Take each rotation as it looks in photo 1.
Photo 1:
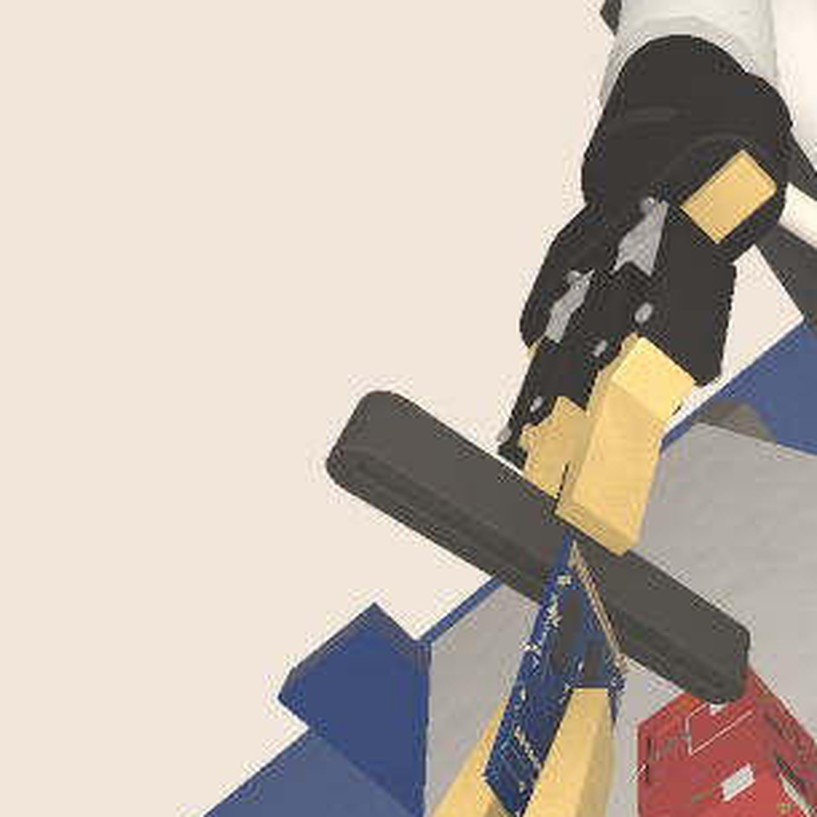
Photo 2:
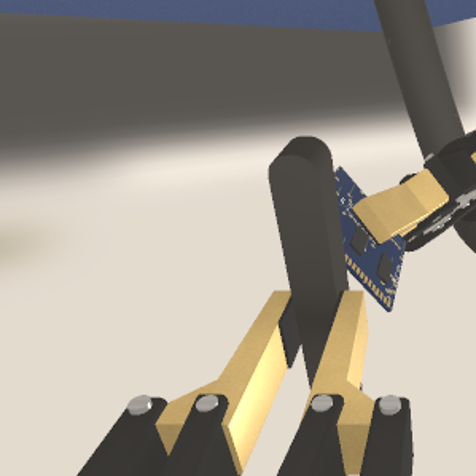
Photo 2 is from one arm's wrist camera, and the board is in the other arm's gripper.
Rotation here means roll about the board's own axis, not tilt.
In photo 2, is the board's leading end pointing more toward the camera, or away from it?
Toward
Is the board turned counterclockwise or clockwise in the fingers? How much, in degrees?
Counterclockwise, 6°
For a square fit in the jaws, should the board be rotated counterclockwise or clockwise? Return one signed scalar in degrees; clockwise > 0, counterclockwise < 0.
6
